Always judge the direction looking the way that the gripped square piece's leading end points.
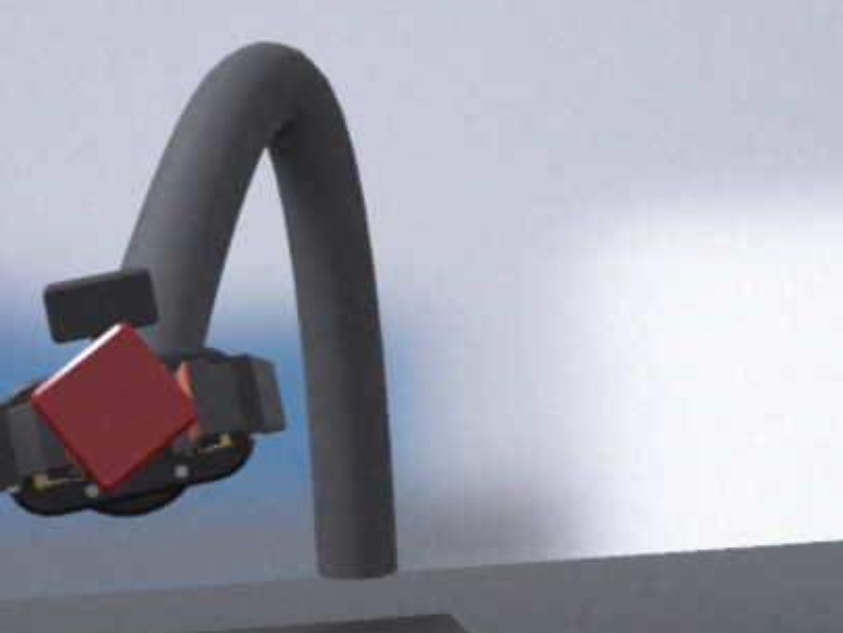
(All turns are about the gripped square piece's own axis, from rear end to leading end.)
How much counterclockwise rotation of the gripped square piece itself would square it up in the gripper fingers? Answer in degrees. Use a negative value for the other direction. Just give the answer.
27
